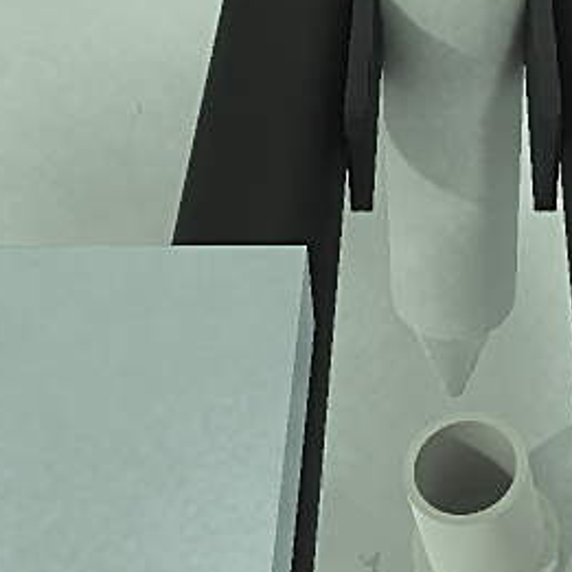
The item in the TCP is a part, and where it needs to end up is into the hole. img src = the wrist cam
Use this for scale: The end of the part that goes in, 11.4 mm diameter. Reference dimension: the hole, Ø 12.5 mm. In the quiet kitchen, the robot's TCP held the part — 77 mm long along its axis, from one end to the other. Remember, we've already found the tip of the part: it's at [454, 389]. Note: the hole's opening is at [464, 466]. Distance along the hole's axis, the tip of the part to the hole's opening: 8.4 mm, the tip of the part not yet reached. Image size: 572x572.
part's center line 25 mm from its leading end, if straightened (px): [417, 255]
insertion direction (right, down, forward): [0.16, 0.75, 0.64]

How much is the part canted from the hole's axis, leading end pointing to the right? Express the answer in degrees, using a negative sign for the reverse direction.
-9.2

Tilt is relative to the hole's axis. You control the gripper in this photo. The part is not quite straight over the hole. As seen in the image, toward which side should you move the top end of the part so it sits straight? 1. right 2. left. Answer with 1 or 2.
2
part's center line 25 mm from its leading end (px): [453, 245]
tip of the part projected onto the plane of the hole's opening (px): [464, 428]

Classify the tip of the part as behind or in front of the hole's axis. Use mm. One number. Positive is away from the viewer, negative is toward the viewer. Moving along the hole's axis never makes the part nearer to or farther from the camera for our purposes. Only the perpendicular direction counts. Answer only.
+5

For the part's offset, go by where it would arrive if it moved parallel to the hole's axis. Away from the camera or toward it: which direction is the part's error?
Away from the camera.
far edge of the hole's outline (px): [453, 423]
